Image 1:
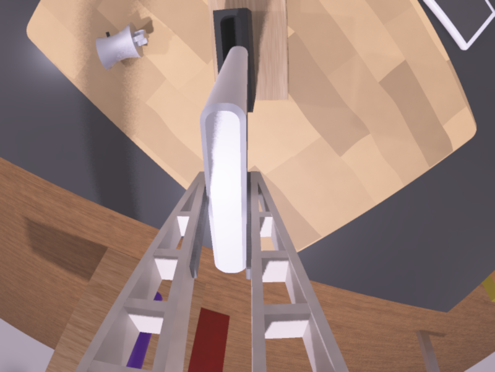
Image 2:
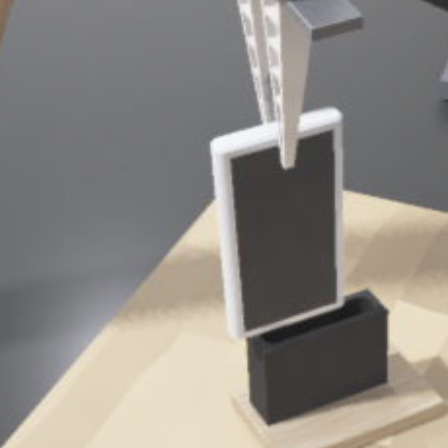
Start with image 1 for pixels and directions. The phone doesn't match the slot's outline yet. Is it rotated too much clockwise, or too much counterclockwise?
It's rotated too much clockwise.

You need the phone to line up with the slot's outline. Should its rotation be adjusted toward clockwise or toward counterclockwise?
It should be adjusted toward counterclockwise.

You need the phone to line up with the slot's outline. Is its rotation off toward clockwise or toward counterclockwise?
It's off toward clockwise.

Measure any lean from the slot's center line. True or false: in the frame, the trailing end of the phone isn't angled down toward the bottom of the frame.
False

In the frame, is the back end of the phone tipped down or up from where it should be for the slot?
down

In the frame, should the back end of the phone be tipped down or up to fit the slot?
up

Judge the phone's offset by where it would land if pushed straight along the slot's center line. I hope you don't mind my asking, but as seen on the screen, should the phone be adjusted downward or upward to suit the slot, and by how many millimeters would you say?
Upward, 18 mm

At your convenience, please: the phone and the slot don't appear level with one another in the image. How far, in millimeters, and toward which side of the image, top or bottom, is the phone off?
Toward the bottom, 18 mm

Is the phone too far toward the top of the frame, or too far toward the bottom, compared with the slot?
Too far toward the bottom

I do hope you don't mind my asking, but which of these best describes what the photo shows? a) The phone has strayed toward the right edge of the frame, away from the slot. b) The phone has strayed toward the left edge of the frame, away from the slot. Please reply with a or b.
a

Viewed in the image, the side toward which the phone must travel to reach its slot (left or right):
Left

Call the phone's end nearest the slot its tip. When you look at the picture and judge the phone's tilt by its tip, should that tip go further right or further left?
The tip should go further right.

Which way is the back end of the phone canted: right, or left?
It's canted right.

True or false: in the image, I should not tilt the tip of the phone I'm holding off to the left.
True
